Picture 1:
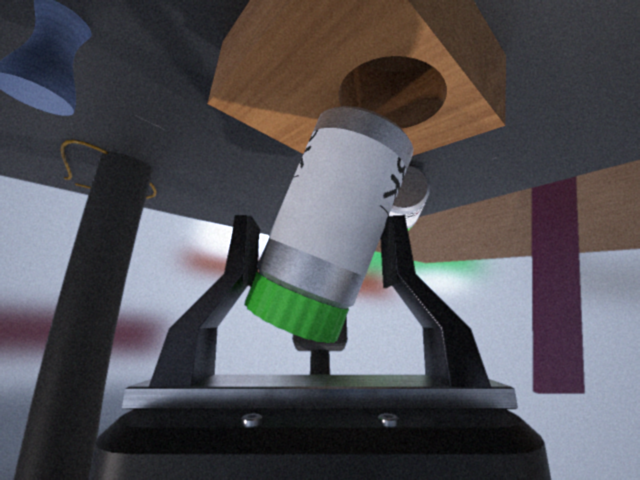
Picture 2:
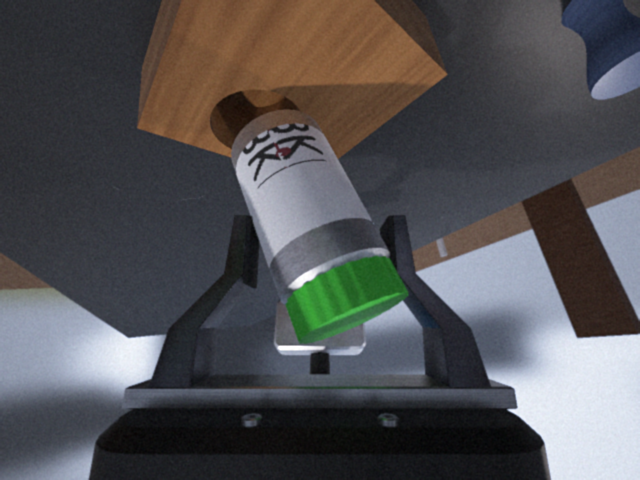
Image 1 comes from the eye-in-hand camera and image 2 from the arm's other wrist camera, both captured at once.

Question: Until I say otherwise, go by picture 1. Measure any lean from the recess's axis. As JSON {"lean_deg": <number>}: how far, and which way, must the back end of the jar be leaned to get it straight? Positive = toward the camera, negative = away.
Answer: {"lean_deg": 5}
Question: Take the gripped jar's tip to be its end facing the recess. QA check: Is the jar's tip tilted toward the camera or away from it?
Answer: The tip is tilted 5° toward the camera.
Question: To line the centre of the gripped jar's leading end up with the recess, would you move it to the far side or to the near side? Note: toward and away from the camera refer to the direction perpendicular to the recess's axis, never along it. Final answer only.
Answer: near side
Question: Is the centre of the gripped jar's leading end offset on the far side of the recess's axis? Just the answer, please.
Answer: yes
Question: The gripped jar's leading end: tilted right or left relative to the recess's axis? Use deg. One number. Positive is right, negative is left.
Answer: +15
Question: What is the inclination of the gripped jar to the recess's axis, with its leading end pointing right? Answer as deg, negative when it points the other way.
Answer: +15
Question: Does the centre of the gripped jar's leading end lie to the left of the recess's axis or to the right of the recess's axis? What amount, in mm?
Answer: 7.7 mm left
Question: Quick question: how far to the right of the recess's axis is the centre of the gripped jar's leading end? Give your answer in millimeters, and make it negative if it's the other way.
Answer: -7.7
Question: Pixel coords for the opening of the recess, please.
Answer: (390, 99)
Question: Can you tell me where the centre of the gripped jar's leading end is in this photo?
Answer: (366, 134)
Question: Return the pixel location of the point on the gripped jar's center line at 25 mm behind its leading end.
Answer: (342, 193)
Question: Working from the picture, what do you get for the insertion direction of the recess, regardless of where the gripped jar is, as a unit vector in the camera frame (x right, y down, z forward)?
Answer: [0.14, -0.97, 0.20]
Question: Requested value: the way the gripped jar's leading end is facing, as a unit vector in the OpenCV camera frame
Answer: [0.38, -0.92, 0.07]
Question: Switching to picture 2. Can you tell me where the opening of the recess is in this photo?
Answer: (258, 126)
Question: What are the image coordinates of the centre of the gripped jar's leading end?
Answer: (276, 147)
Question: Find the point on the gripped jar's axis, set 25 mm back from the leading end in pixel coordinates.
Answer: (297, 192)
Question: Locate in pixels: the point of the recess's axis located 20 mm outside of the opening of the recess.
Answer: (261, 165)
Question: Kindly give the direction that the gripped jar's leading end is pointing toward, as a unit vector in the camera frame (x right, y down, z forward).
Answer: [-0.38, -0.83, 0.41]
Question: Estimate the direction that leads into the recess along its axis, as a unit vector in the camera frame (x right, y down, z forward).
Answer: [-0.14, -0.94, 0.33]
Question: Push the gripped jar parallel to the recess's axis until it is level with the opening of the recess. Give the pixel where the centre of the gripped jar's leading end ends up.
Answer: (273, 119)
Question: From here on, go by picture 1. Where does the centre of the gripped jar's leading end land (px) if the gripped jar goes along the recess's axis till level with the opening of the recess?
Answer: (370, 102)
